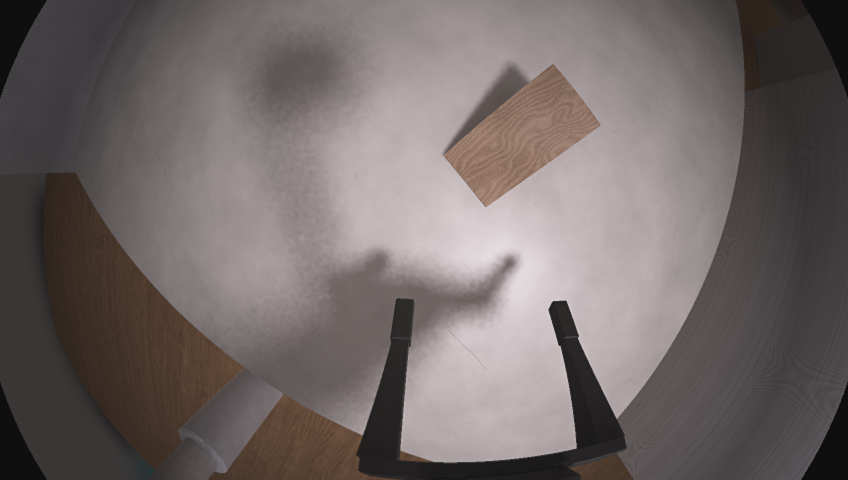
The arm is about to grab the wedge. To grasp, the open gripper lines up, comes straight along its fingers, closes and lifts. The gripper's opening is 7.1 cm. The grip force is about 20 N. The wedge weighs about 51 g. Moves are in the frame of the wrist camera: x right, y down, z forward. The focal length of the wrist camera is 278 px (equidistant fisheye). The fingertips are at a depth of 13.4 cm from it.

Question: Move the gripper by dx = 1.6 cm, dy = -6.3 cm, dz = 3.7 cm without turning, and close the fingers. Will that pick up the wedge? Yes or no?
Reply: No

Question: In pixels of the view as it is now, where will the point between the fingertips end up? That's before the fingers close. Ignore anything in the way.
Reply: (497, 193)

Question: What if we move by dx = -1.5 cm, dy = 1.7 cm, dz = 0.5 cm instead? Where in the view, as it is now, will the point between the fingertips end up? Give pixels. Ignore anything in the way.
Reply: (453, 335)

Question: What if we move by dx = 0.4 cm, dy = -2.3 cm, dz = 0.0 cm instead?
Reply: (494, 260)

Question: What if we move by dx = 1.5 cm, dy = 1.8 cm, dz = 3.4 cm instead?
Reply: (495, 320)

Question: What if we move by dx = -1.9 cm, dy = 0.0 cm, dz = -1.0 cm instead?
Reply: (449, 311)

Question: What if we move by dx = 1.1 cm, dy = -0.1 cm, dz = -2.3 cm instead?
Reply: (521, 314)

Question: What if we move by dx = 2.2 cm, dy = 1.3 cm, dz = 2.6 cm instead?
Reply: (510, 314)

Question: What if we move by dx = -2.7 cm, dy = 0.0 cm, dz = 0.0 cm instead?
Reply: (431, 306)

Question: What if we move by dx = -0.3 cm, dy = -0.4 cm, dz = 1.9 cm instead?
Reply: (473, 292)
